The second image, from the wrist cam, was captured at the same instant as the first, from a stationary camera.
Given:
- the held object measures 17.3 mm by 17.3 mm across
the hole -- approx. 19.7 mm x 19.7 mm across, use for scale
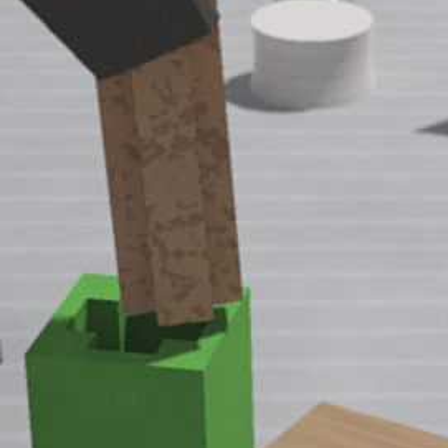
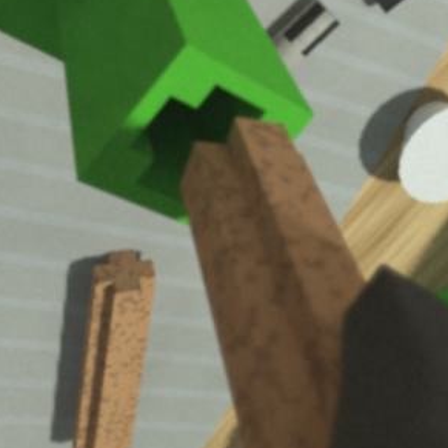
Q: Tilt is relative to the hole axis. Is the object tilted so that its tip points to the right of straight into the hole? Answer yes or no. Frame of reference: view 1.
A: yes
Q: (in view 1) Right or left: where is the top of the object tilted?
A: left
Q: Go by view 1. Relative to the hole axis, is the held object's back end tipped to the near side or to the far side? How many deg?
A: 2° to the far side
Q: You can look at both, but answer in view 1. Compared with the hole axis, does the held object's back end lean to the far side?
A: yes
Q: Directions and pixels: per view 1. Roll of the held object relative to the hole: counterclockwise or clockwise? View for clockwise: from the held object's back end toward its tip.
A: counterclockwise
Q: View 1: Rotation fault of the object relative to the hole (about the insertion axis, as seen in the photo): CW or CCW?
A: CCW
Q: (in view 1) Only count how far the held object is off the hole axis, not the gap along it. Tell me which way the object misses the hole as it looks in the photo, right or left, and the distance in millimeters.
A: Right, 6.0 millimeters
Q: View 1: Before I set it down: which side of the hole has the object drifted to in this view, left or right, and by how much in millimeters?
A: Right, 6.0 millimeters
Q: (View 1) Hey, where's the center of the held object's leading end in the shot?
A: (181, 299)
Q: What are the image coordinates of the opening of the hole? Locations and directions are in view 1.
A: (141, 319)
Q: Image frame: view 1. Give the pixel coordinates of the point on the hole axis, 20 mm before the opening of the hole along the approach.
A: (134, 197)
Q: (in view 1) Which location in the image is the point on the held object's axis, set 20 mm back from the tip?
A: (169, 174)
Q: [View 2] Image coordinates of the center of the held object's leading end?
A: (241, 167)
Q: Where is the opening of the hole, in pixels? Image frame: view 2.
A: (201, 146)
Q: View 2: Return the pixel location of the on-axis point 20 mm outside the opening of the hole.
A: (233, 238)
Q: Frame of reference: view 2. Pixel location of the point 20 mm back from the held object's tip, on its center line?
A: (275, 258)
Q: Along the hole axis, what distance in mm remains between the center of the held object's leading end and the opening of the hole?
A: 3.3 mm
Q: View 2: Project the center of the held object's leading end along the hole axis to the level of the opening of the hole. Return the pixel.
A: (236, 154)
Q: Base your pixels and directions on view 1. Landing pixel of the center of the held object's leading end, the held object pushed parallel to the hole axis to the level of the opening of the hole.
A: (182, 318)
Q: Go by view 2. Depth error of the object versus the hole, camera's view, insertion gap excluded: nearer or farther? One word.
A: farther
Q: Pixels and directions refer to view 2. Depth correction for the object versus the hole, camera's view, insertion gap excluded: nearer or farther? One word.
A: nearer
